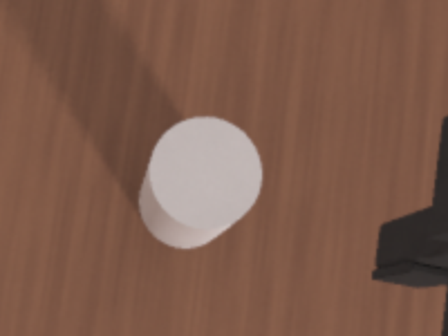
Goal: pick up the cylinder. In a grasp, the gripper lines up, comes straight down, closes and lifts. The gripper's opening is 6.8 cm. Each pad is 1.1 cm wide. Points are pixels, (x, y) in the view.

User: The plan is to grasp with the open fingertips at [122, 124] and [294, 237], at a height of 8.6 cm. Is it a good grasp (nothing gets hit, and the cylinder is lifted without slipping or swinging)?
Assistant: Yes
